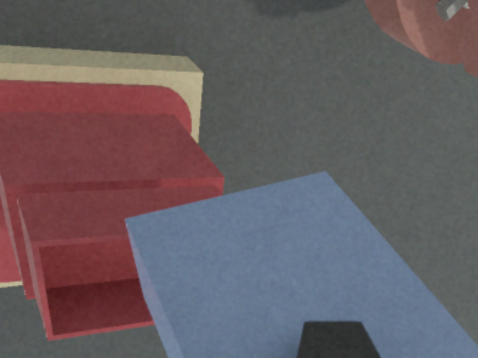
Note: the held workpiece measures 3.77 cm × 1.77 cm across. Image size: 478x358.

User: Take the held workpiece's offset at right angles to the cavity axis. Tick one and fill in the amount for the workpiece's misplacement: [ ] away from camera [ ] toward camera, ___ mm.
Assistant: Toward camera, 9 mm

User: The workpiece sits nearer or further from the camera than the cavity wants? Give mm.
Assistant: Nearer, 9 mm.

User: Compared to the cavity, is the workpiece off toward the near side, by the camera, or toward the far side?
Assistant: Toward the near side, 9 mm.

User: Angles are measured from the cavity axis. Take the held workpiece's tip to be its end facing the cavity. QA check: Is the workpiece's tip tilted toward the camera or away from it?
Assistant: The tip is tilted 2° toward the camera.

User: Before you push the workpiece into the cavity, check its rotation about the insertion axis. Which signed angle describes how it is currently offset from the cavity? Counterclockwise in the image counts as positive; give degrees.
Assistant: +12°

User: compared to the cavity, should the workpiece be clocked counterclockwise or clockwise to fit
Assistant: clockwise

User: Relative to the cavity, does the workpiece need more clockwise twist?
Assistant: Yes.

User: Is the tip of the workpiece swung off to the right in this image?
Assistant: Yes.

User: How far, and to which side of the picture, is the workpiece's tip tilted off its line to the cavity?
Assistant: 3° to the right

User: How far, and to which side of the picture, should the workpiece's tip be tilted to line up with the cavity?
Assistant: 3° to the left

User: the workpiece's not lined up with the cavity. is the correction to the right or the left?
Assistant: to the left

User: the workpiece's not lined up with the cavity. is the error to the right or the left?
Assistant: to the right

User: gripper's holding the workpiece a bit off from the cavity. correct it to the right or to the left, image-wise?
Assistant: to the left
